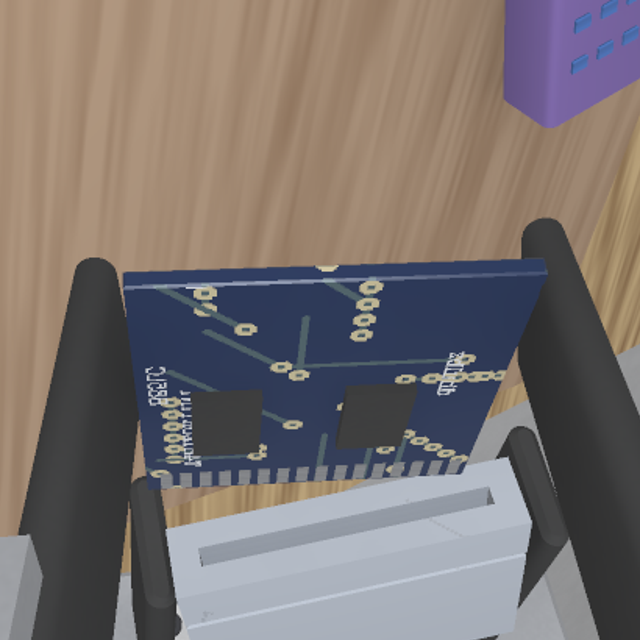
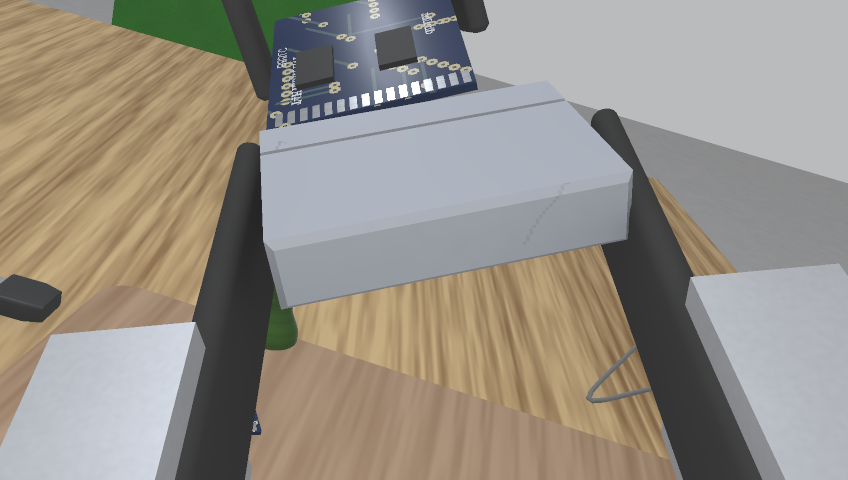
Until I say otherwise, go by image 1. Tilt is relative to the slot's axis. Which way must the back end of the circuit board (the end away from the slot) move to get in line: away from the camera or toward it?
Away from the camera
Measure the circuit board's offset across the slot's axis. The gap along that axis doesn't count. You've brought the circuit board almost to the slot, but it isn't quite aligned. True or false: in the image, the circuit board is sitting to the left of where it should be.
True
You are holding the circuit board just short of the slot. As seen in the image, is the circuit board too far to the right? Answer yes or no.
No
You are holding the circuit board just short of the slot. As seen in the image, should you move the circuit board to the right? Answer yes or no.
Yes
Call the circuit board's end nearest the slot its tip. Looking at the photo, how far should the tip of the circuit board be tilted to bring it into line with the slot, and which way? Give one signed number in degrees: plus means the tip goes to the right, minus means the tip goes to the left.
7°
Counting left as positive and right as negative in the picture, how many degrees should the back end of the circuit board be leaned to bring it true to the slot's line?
7°
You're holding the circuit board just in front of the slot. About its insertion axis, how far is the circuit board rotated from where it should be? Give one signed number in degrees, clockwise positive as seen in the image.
+7°
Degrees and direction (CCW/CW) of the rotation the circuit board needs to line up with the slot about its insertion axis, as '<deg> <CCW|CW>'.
7 CCW
